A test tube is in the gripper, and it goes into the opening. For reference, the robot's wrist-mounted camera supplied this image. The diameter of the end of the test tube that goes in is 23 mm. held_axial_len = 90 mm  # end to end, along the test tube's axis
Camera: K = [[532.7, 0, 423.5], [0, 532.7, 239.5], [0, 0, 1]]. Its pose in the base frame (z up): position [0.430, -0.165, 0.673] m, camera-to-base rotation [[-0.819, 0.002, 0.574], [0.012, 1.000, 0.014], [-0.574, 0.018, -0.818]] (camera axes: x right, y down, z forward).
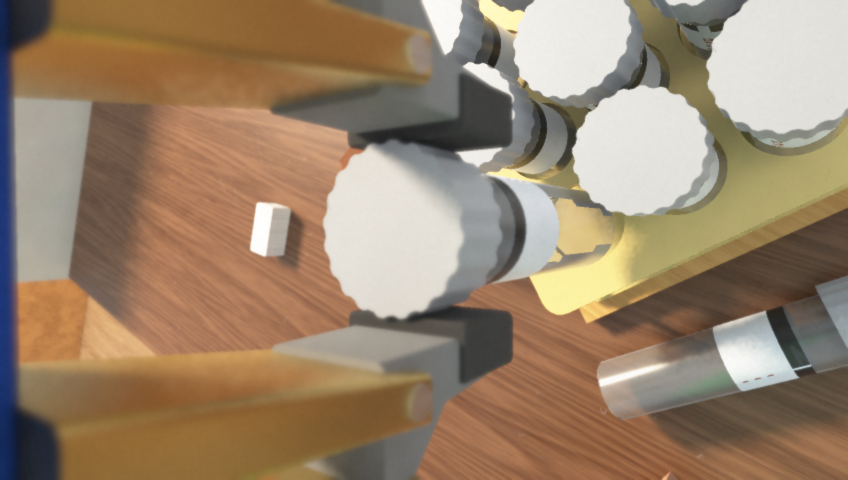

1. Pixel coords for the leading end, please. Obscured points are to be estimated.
(576, 229)
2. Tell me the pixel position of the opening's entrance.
(583, 222)
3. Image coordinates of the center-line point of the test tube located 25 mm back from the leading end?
(544, 229)
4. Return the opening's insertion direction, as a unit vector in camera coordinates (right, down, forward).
[0.57, -0.02, 0.82]
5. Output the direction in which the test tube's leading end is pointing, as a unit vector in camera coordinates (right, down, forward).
[0.57, -0.02, 0.82]
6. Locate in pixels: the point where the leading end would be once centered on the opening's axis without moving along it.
(564, 222)
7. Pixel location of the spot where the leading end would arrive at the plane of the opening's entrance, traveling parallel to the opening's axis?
(595, 228)
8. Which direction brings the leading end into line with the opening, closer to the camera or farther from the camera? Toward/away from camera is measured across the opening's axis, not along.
Farther
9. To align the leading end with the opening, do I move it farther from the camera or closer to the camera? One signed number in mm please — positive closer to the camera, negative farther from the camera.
-3.9
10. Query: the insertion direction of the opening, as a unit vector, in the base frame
[0.00, 0.00, -1.00]
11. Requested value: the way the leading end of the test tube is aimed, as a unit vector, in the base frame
[0.00, 0.00, -1.00]
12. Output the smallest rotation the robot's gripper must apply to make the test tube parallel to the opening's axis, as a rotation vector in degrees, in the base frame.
[0, 0, 0]
